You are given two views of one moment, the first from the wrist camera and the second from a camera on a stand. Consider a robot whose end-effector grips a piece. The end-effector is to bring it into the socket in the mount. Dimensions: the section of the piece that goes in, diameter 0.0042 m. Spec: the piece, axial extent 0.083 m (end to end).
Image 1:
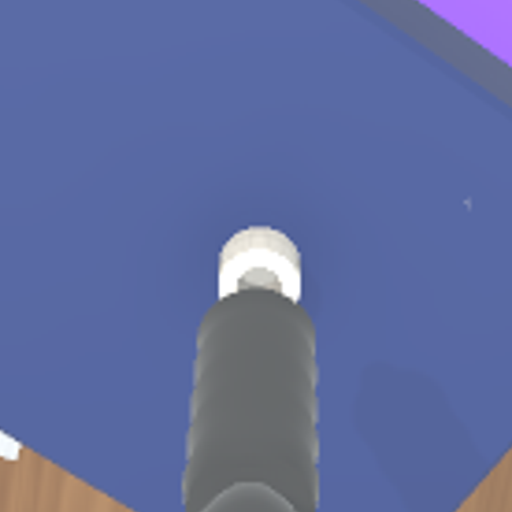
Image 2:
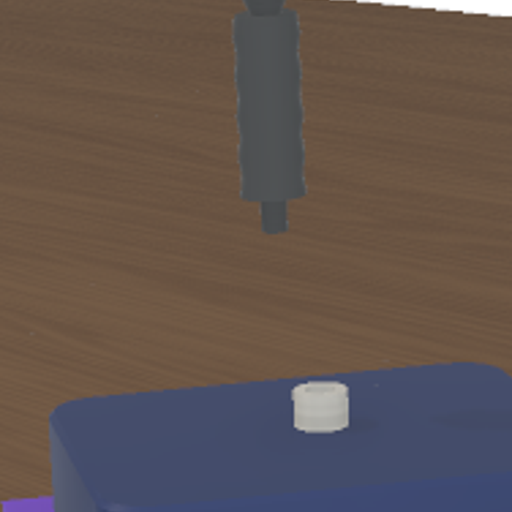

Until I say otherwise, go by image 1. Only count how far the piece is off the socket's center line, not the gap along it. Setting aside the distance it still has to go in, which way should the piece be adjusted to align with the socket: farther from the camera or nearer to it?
Farther

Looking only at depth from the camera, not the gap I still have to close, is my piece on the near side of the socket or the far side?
It's on the near side.
